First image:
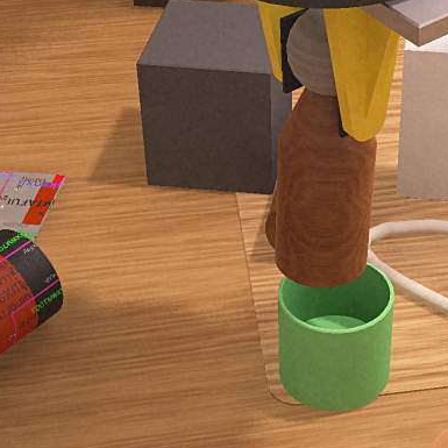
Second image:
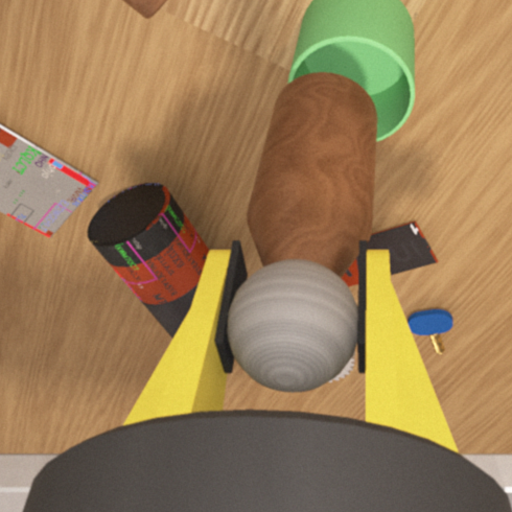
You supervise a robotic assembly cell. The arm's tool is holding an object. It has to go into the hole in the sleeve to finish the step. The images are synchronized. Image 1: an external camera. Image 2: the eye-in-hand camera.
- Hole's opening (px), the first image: [336, 292]
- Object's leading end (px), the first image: [320, 259]
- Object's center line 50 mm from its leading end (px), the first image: [329, 119]
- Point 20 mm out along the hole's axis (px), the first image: [337, 240]
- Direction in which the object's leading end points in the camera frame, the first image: [-0.07, 0.83, 0.55]
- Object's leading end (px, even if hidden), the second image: [325, 117]
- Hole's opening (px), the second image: [351, 95]
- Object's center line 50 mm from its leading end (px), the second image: [306, 245]
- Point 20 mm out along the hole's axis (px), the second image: [346, 138]
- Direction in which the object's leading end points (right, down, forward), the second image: [0.03, -0.67, 0.74]
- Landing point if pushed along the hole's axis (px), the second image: [328, 98]
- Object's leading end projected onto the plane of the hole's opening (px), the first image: [320, 282]
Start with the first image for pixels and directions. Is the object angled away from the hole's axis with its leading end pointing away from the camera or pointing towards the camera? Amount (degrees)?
Towards, 1.1 deg
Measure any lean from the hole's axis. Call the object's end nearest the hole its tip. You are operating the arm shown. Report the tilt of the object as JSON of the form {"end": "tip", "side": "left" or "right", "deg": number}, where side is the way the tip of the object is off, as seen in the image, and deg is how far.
{"end": "tip", "side": "left", "deg": 2.1}
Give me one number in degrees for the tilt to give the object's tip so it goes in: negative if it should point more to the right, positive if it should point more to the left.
-2.1°
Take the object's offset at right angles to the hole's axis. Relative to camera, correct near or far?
Near
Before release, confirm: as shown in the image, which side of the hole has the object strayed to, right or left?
Left
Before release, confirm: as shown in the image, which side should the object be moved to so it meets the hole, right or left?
Right
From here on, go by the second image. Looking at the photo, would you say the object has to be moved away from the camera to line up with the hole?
No
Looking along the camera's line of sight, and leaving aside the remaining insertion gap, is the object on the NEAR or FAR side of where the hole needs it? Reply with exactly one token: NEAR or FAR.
FAR
